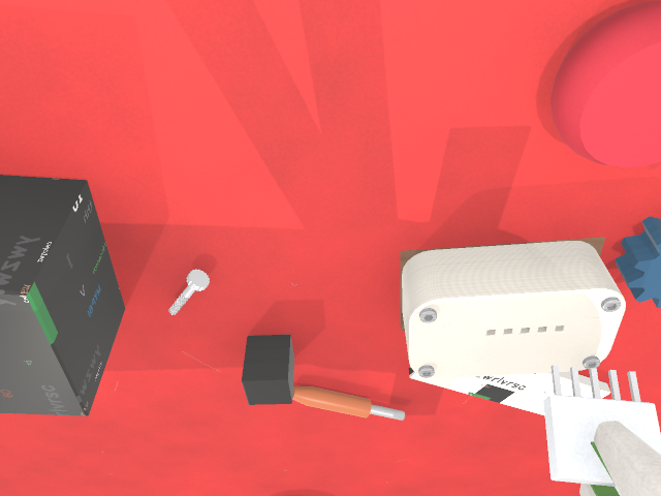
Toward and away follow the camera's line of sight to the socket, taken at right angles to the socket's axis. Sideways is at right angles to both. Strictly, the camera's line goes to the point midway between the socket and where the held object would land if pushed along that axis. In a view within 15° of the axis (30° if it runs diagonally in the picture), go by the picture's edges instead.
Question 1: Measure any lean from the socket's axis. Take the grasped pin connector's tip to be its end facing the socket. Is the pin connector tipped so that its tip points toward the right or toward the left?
Its tip points toward the right.

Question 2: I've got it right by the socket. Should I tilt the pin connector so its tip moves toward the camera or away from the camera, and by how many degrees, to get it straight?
Tip away from the camera, 16°

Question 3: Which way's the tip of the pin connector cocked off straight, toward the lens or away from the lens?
Toward

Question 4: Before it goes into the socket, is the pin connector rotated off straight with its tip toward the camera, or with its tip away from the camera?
It's rotated with its tip toward the camera.

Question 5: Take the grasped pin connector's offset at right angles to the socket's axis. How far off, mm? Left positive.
-13.1 mm
